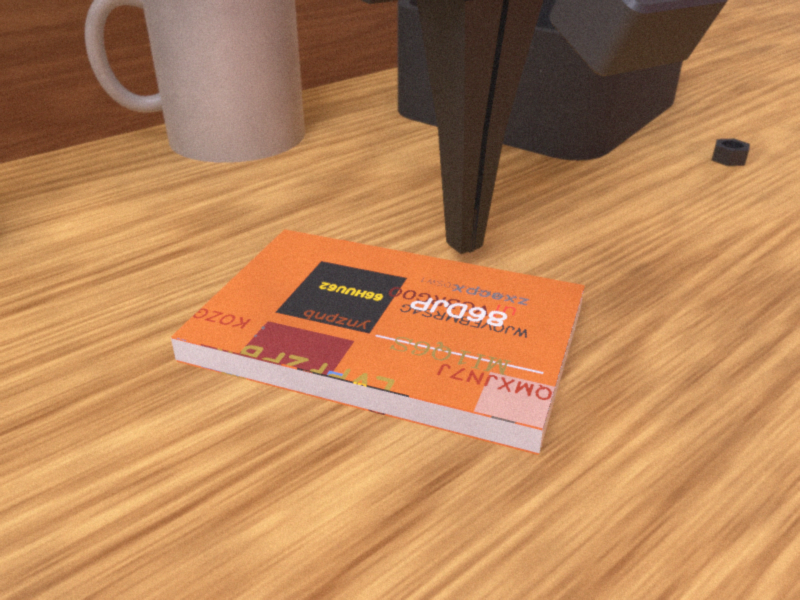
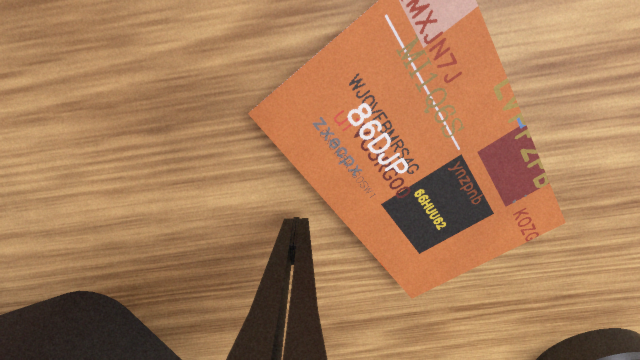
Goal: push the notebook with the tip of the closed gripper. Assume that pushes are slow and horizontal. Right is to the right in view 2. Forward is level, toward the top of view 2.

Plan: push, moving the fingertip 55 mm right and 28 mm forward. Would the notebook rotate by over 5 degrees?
No
